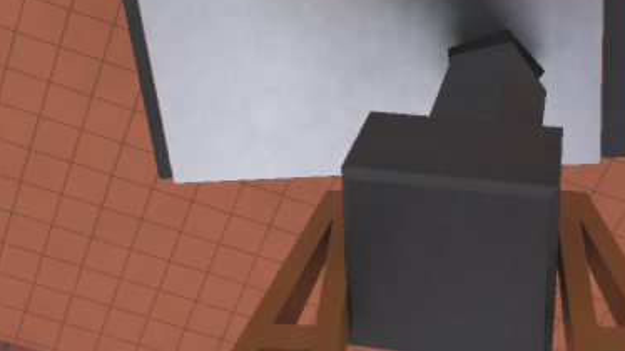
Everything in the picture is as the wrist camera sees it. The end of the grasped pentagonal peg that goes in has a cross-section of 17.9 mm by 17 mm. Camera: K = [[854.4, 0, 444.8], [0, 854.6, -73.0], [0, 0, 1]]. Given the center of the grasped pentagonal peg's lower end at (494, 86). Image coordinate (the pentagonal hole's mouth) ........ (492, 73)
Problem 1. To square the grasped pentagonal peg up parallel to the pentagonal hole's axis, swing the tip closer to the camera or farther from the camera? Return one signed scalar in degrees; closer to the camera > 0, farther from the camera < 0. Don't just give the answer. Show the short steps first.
Tip at (494, 86)
50 mm back along its center line: (448, 266)
If it were straight, that would be at (518, 299)
The difference has a component of 33.5 px closer to the camera
At about 6.28 px/mm, that's 33.5 / 6.28 = 5.3 mm
Its back end leans asin(5.3 / 50) = 6° that way, so its tip points farther from the camera
So: 6
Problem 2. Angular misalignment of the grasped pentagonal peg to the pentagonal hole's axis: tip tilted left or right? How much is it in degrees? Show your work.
Tip at (494, 86)
50 mm back along its center line: (448, 266)
If it were straight, that would be at (518, 299)
The difference has a component of 65.7 px left
At about 7.99 px/mm, that's 65.7 / 7.99 = 8.2 mm
Its back end leans asin(8.2 / 50) = 9° that way, so its tip points right
So: 9 deg right
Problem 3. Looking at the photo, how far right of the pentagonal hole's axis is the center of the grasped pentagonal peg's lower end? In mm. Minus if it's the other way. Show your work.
Tip at (494, 86), pentagonal hole at (492, 73)
Gap along the axis ≈ 4.5 mm
Pushed straight in, it lands at (492, 73)
Its miss has a component of 0.5 px right
Scale that way ≈ 5.41 px/mm
Offset = 0.5 / 5.41 = 0.1 mm
So: 0.1
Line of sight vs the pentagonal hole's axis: 31 deg
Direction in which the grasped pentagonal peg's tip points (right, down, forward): [0.17, -0.27, 0.95]
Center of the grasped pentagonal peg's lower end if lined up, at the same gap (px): (493, 86)
